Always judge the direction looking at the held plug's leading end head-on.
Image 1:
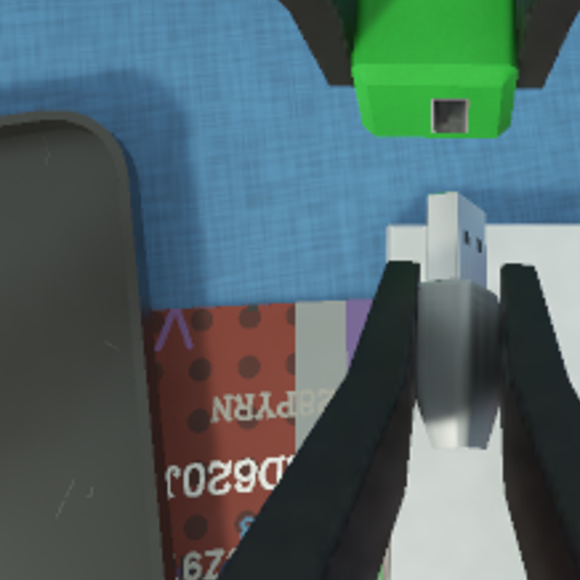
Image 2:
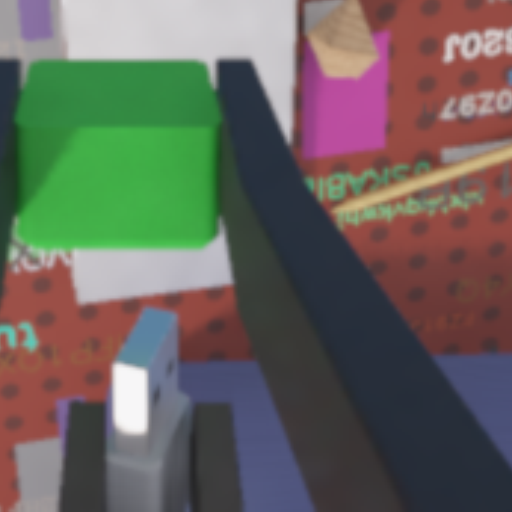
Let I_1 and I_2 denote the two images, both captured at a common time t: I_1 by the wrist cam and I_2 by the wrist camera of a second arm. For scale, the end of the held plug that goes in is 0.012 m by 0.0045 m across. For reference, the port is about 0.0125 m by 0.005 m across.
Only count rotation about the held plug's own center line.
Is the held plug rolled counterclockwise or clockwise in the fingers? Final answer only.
clockwise
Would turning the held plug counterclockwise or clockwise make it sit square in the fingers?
counterclockwise
